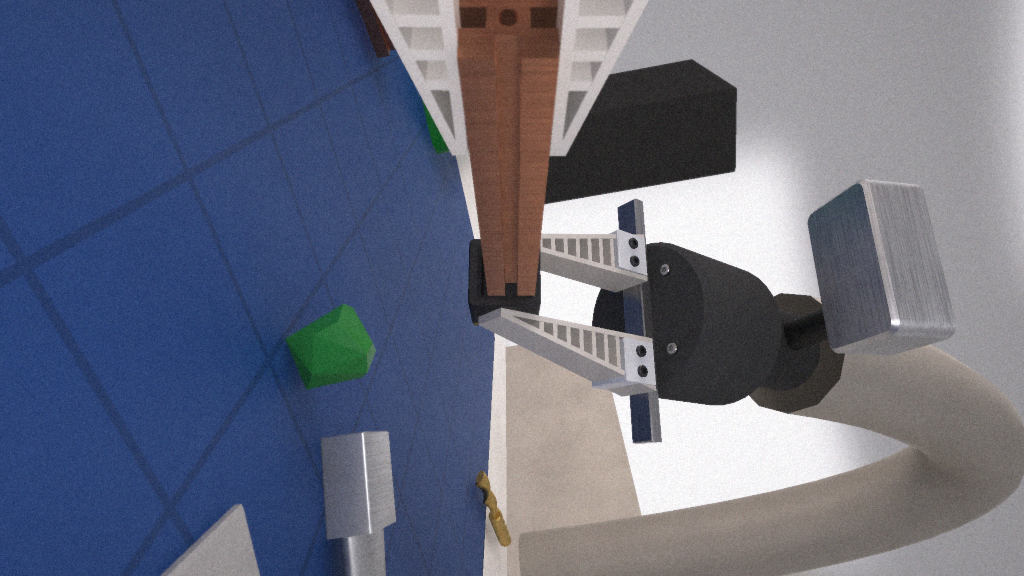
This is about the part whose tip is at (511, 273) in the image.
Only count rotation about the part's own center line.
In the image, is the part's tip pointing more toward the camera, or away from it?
away
